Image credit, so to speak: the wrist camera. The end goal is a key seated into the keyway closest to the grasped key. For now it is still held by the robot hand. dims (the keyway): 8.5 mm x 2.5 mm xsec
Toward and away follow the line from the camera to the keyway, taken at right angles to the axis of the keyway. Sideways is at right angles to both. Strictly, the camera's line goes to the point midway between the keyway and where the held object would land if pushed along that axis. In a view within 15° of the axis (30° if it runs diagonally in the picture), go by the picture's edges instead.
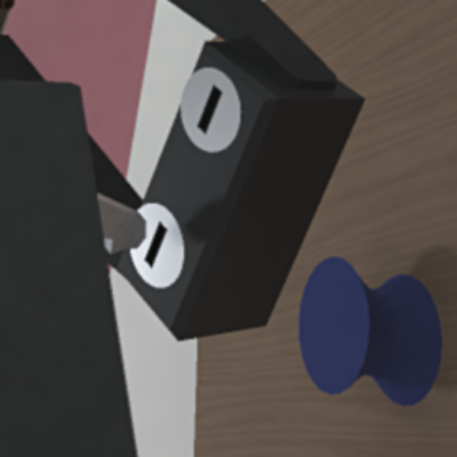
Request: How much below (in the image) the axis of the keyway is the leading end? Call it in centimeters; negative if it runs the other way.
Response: -0.1
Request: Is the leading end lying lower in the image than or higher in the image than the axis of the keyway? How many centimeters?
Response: higher, 0.1 cm
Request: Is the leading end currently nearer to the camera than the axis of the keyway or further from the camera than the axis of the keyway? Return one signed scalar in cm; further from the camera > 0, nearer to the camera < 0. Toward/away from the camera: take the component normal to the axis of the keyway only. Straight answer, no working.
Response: -0.1
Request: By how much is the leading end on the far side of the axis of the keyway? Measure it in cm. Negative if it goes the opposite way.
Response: -0.1
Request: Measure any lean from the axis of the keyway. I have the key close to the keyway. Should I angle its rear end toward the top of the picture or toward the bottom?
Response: Bottom
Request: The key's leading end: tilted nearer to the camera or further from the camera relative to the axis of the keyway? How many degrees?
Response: further, 14.3°
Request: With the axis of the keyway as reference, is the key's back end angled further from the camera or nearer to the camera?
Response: nearer
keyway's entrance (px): (155, 244)
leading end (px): (138, 239)
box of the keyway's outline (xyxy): [144, 220, 168, 269]
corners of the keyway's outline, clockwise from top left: (159, 220), (168, 229), (152, 269), (144, 259)
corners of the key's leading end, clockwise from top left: (139, 229), (146, 238), (137, 248), (130, 240)
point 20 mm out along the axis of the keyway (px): (68, 253)
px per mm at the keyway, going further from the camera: 3.7
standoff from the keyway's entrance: 0.4 cm
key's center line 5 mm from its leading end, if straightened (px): (116, 241)
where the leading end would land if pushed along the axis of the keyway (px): (157, 237)
